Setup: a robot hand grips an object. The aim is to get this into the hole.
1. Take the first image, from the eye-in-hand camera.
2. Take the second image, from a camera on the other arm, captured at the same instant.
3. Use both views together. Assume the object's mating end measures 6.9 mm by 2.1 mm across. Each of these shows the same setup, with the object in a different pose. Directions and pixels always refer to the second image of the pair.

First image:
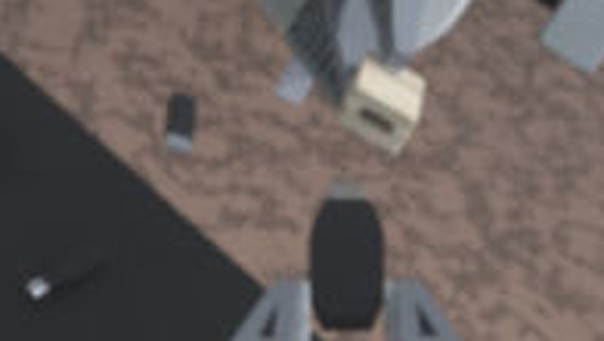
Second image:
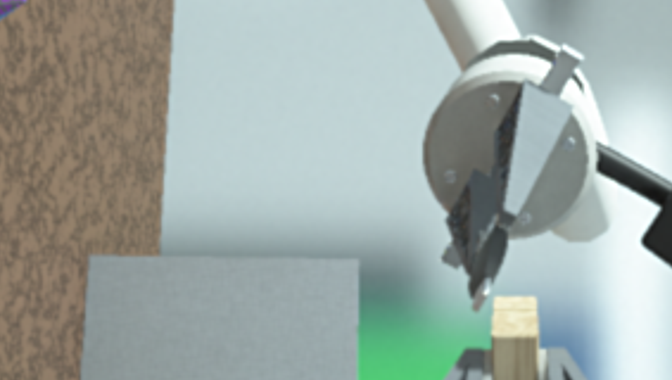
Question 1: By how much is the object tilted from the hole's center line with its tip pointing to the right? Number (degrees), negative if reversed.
-2

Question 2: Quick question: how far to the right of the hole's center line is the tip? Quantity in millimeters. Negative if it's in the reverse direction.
-8.5
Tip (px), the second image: x=479, y=302

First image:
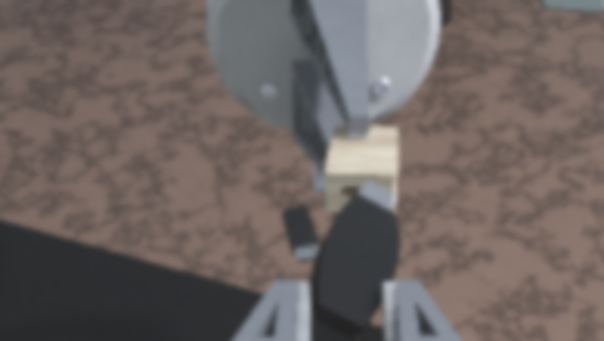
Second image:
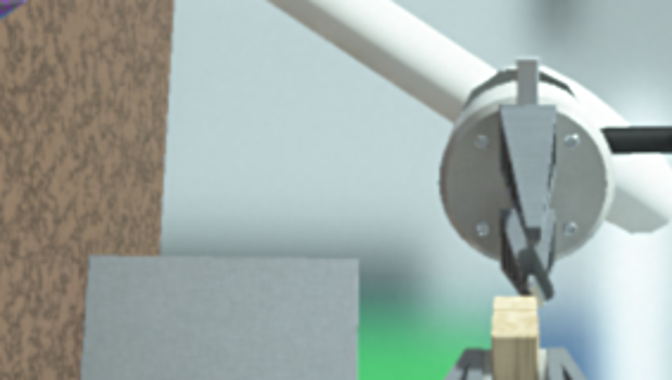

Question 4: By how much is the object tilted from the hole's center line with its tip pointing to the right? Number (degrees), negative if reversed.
0

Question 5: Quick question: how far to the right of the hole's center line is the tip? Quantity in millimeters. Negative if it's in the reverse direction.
5.2

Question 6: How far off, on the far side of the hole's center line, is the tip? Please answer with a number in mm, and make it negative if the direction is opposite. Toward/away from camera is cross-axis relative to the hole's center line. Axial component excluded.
-3.7
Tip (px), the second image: x=536, y=296

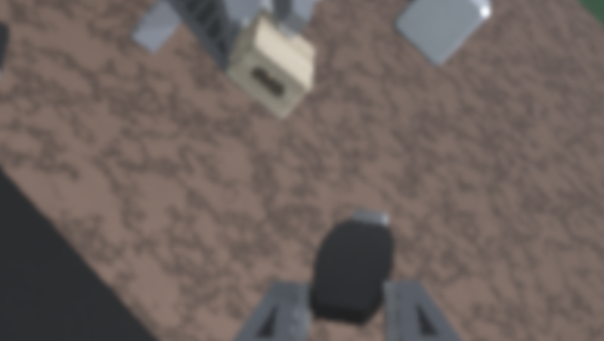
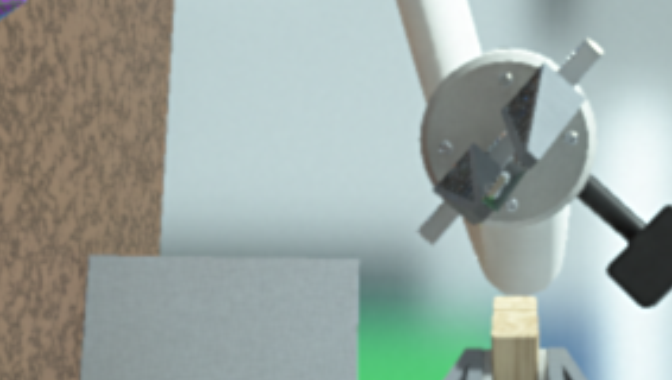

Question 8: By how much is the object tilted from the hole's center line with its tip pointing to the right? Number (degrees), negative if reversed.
-3

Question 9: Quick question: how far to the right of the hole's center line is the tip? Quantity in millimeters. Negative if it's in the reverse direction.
-5.1

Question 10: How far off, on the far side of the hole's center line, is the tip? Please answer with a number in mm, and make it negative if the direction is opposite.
-29.2
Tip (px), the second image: x=497, y=185

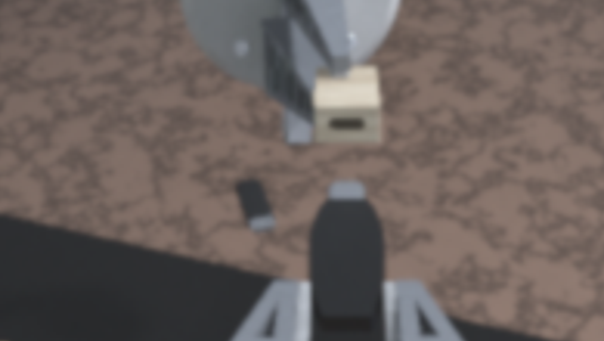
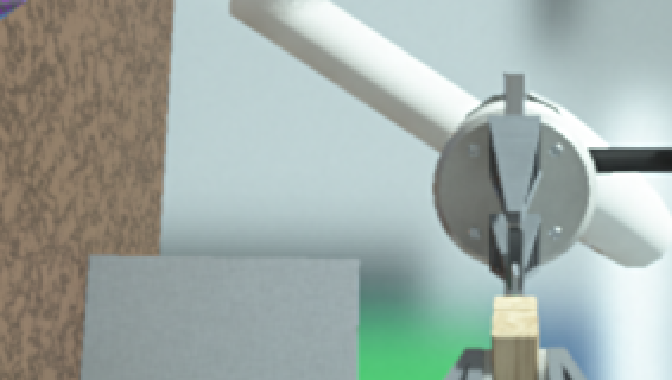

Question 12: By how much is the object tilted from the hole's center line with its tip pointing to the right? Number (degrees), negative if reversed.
0

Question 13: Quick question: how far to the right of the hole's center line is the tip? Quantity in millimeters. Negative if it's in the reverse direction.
0.0

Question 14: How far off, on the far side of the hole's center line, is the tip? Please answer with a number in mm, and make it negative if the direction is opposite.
0.0
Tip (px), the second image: x=515, y=285

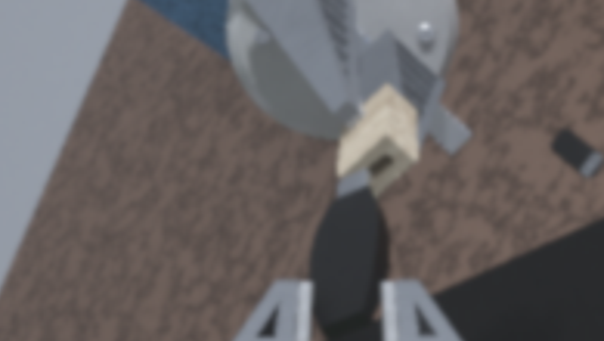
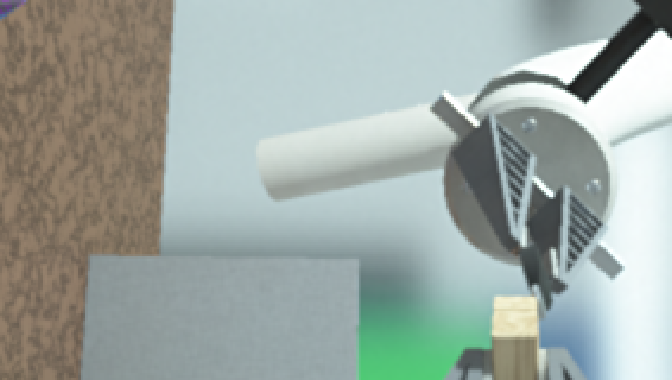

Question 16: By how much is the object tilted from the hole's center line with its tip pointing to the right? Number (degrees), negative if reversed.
0

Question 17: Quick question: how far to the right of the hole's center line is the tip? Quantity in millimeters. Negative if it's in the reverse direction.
5.6
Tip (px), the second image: x=539, y=309

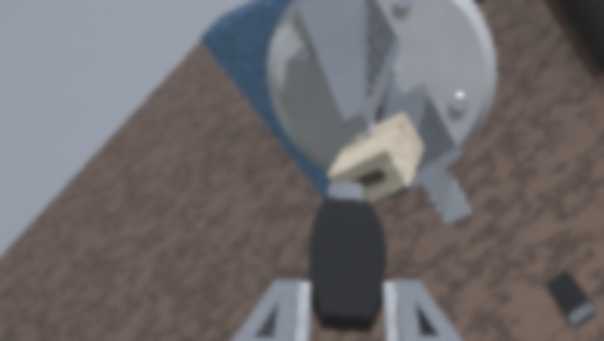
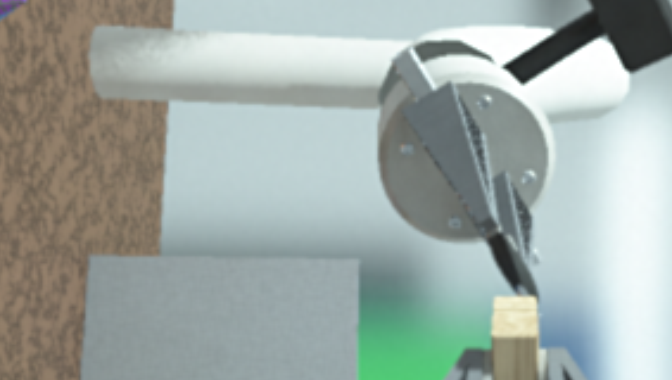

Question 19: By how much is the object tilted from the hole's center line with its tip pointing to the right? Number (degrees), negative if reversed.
9

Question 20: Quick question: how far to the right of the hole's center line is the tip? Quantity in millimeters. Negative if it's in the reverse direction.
3.7

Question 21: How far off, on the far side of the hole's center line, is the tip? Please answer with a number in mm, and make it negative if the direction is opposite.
0.5
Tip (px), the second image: x=531, y=310
